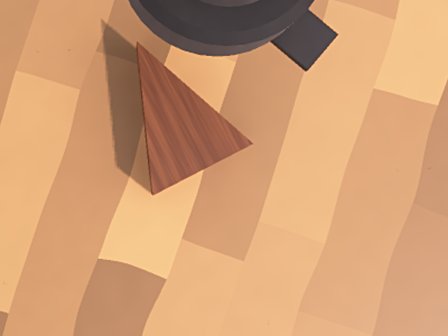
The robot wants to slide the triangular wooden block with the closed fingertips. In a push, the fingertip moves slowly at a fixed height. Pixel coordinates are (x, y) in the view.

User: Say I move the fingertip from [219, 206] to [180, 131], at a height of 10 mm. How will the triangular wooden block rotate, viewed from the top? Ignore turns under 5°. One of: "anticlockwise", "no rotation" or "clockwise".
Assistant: no rotation
